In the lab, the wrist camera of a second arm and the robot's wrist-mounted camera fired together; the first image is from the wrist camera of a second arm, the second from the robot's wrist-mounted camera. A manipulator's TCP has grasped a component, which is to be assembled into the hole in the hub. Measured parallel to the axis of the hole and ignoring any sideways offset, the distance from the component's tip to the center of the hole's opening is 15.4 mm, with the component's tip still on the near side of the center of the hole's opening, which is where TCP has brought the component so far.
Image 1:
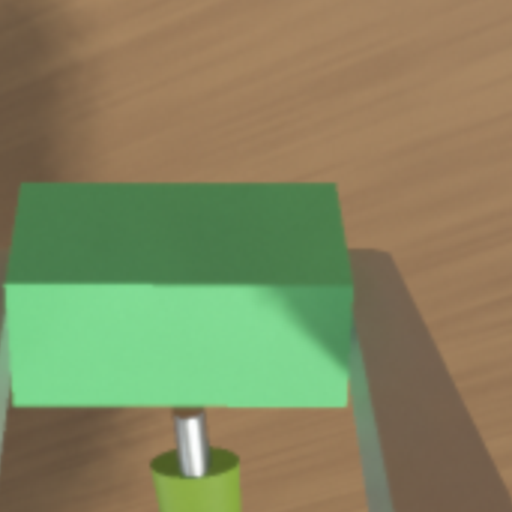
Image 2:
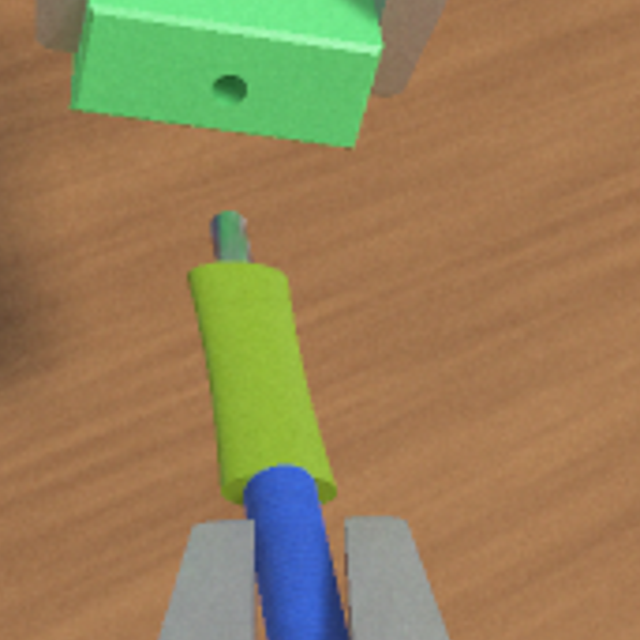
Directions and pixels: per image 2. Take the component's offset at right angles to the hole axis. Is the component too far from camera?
Yes
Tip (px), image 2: [227, 224]
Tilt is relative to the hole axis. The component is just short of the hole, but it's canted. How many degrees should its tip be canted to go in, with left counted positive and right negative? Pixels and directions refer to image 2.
-5.1°
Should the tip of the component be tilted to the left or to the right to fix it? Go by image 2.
The tip should be tilted to the right.
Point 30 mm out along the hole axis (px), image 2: [241, 275]
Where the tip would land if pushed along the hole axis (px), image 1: [188, 301]
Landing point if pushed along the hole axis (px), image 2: [222, 134]
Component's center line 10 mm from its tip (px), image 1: [195, 472]
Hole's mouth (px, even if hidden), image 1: [184, 346]
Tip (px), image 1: [188, 406]
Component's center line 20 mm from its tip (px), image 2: [253, 361]
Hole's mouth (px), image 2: [229, 90]
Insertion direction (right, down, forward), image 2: [-0.07, -0.48, 0.87]
